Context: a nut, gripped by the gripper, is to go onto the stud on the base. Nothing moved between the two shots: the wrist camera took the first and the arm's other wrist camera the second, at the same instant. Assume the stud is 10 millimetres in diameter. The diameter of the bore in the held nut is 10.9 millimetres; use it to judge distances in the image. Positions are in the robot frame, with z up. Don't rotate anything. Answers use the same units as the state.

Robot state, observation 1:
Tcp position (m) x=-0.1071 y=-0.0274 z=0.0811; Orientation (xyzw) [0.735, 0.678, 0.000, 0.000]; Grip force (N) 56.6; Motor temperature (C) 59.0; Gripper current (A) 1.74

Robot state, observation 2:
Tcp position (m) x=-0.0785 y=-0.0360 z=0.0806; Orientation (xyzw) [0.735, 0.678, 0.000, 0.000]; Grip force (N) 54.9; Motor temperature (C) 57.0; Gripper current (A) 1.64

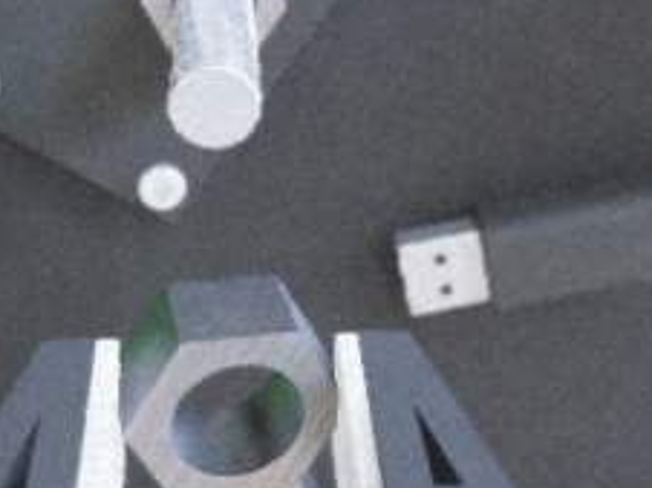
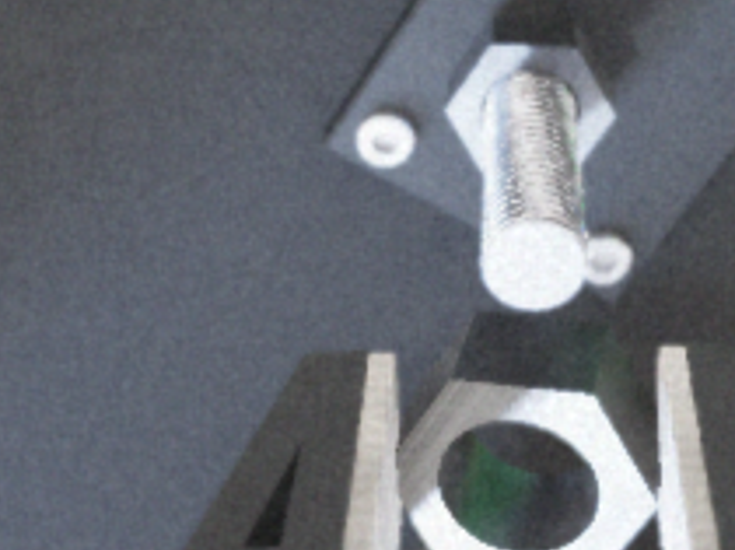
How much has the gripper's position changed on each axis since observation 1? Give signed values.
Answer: x=0.0286 y=-0.0086 z=-0.0005
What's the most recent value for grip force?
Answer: 54.9 N
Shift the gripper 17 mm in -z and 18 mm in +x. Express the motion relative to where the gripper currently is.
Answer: x=0.0180 y=0.0000 z=-0.0170
